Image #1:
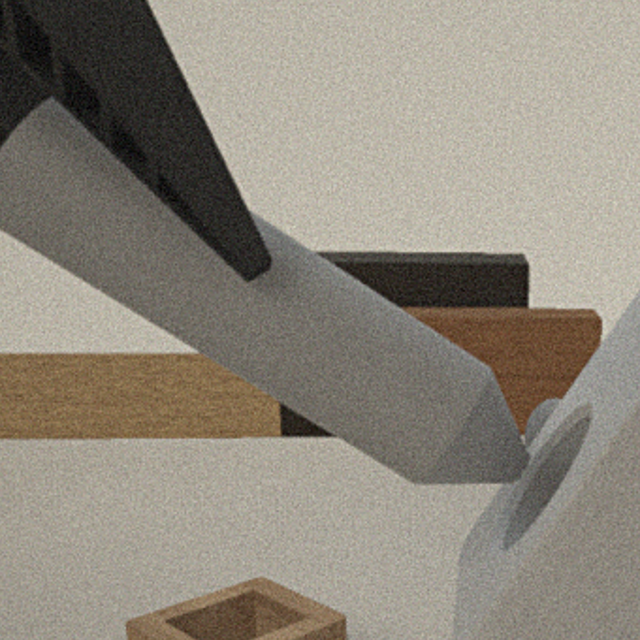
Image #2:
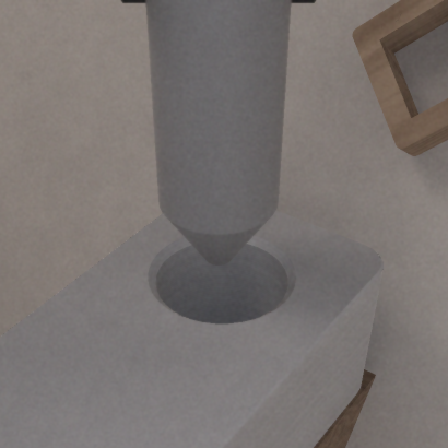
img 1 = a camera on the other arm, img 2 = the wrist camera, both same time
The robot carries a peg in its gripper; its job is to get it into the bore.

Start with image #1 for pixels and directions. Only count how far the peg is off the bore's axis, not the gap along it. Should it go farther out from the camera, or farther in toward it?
Farther out from the camera, 1 mm.

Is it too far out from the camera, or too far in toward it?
Too far in toward the camera, 1 mm.
